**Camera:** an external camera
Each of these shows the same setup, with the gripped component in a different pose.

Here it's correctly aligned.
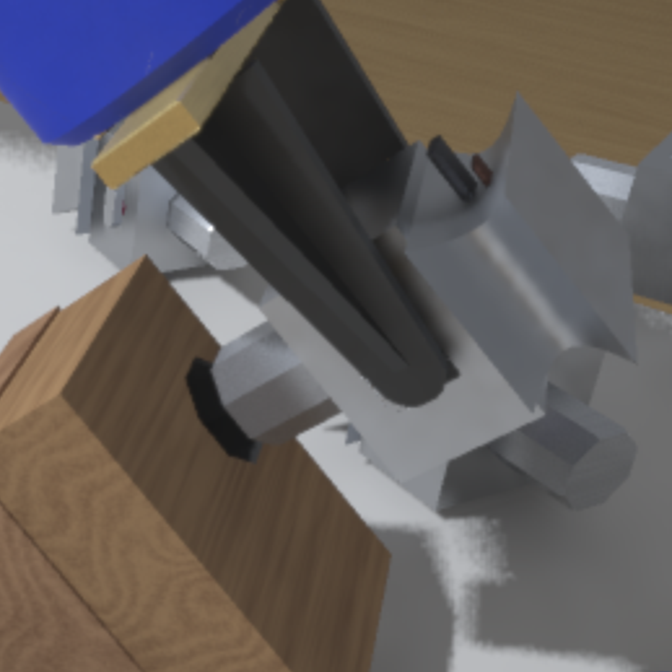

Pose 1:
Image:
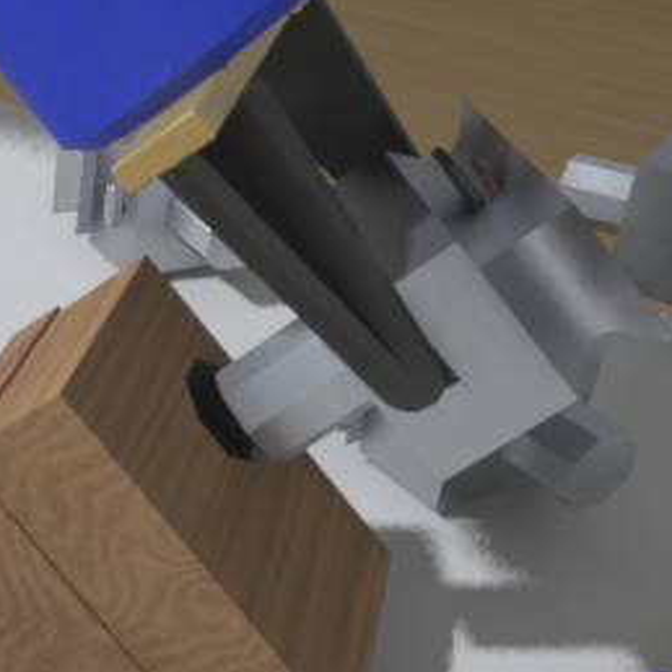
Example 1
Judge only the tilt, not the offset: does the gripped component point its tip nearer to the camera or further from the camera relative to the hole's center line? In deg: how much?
16° nearer
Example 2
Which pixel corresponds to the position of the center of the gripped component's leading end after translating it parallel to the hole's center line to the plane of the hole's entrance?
(235, 426)
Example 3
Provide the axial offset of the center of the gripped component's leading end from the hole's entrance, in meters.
0.0034
